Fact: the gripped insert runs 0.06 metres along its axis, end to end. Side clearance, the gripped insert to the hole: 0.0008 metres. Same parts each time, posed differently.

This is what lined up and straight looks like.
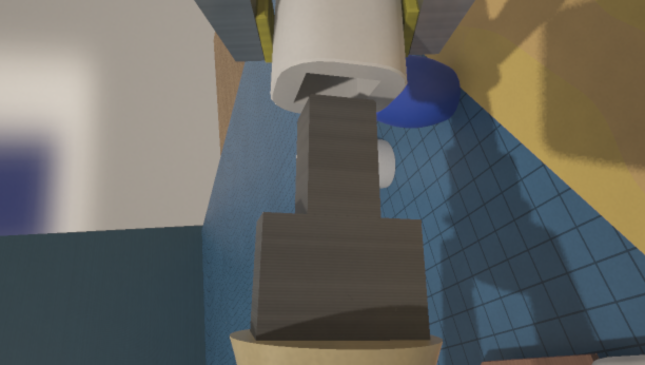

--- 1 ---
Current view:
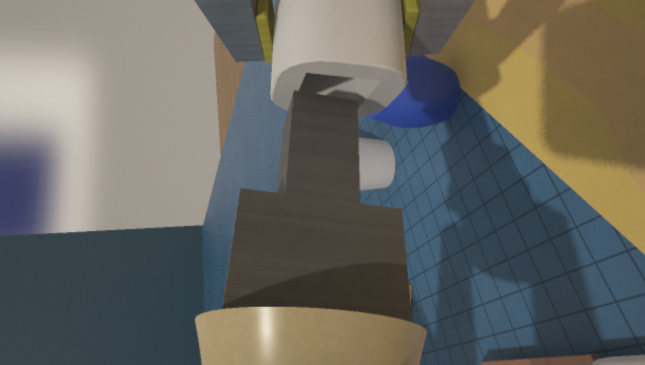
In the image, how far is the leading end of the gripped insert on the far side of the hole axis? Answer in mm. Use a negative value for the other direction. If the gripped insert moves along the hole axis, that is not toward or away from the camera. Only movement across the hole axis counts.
2.7
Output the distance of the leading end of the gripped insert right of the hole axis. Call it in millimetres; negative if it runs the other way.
-3.1
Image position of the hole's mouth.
(334, 92)

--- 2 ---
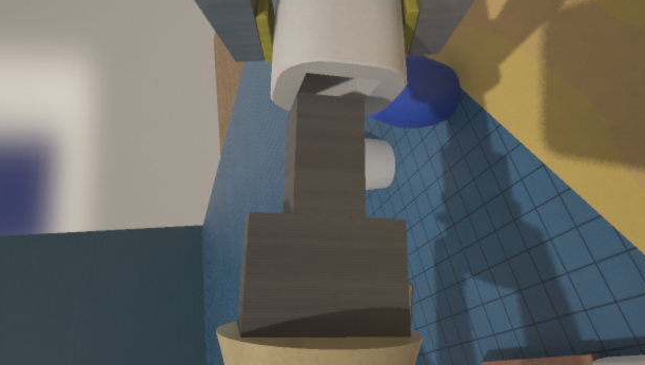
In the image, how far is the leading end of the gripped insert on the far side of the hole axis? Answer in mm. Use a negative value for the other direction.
-0.3
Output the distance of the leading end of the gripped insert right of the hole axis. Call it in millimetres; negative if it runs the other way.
-2.1
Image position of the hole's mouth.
(334, 92)

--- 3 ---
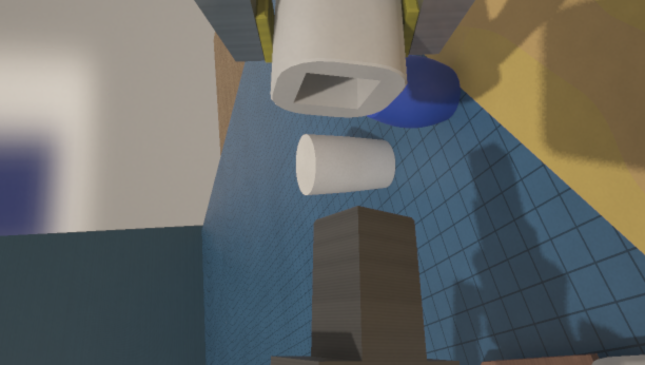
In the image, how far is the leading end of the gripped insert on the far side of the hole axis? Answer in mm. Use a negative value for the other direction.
-0.1
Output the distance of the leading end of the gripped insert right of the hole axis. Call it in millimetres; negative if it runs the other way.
4.7
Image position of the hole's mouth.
(334, 92)
